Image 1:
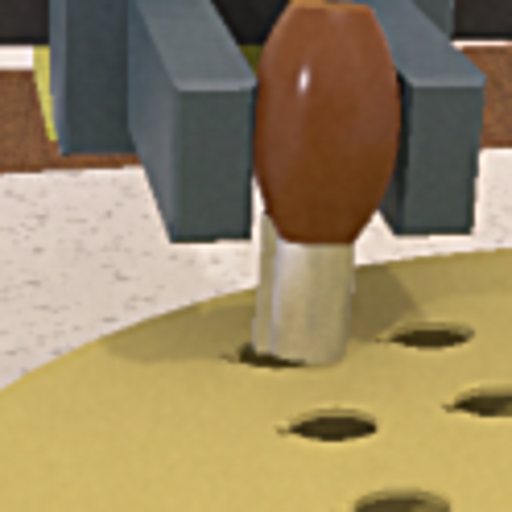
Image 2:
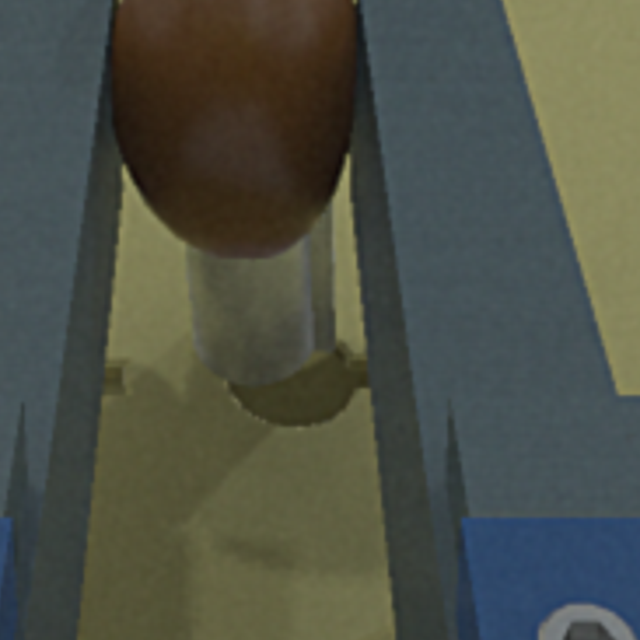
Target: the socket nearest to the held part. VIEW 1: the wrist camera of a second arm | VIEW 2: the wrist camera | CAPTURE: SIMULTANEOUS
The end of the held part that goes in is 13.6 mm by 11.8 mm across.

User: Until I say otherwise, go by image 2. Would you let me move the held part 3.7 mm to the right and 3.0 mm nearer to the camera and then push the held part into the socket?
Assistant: Not yet. Tilt the held part's top 6° to the right and 5° further from the camera, pivoting on its bottom. Twist it 10° anticlockwise, as seen from its top. Then make that move, and push it straight in.
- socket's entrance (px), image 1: x=279, y=352
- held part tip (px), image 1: x=306, y=352
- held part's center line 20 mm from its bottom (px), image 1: x=316, y=217
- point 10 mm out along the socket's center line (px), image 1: x=277, y=287
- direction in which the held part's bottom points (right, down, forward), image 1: [-0.06, 0.96, 0.29]
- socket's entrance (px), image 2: x=291, y=372
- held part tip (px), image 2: x=255, y=337
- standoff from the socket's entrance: 0.9 mm
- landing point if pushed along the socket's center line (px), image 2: x=254, y=344
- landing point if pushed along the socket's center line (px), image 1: x=307, y=357
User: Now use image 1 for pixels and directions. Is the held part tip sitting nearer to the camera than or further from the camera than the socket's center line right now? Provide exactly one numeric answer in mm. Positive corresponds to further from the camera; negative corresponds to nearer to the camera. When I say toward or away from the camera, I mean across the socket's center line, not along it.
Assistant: -2.6
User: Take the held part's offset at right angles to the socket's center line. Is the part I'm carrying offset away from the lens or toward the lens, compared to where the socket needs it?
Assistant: It's offset toward the lens.
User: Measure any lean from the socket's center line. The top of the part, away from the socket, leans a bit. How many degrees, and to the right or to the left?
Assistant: 5° to the right
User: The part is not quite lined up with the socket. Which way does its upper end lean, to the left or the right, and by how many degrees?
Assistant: To the right, 5°
